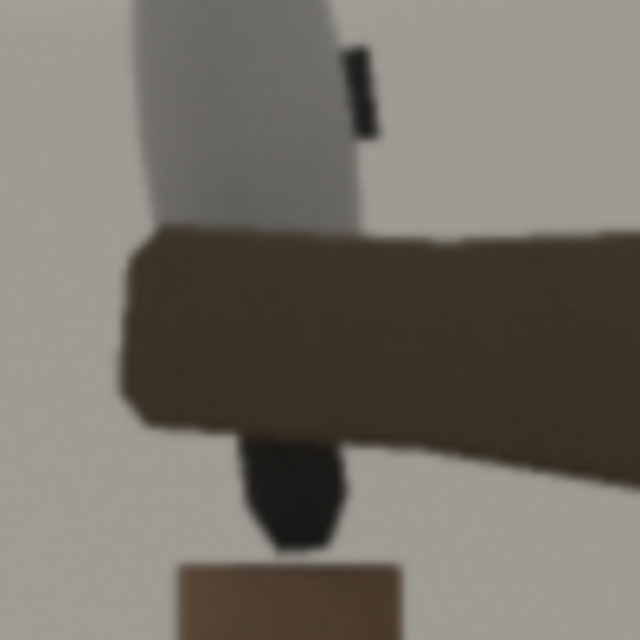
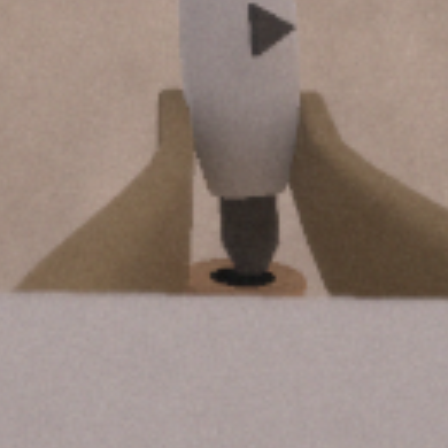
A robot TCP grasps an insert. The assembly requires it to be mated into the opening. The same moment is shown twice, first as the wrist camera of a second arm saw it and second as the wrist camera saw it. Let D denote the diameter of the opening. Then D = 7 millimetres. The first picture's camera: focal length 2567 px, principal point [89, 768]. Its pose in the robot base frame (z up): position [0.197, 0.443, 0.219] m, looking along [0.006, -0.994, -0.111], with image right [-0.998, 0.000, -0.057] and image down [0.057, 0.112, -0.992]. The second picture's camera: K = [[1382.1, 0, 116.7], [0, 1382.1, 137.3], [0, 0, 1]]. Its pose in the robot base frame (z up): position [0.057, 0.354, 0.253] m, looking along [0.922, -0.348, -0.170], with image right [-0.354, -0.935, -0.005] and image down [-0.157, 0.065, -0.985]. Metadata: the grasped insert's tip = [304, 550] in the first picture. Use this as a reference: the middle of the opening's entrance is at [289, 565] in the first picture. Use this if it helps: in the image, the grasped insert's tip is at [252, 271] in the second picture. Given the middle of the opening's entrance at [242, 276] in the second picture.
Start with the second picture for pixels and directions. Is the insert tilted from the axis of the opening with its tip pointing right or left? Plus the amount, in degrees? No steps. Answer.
right, 5 deg

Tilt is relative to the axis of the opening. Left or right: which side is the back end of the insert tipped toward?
Left

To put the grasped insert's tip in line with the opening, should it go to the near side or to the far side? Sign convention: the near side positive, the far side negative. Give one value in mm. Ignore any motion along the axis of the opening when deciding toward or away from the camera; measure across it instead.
-0.5

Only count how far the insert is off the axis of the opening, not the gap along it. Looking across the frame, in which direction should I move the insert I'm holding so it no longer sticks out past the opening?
To the left.

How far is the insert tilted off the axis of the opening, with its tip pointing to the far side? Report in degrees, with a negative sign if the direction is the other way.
-7

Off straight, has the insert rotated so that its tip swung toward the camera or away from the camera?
Toward the camera
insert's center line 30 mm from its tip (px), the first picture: [232, 32]
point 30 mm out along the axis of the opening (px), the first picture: [294, 42]
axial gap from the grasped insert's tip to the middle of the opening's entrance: 0.8 mm
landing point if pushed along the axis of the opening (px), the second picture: [252, 278]
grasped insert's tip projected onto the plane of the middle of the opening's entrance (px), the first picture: [304, 565]

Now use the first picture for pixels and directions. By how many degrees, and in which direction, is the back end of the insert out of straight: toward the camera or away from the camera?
2°, toward the camera

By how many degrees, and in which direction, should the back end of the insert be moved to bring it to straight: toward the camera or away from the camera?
2°, away from the camera

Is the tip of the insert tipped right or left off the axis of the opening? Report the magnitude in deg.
right, 8 deg
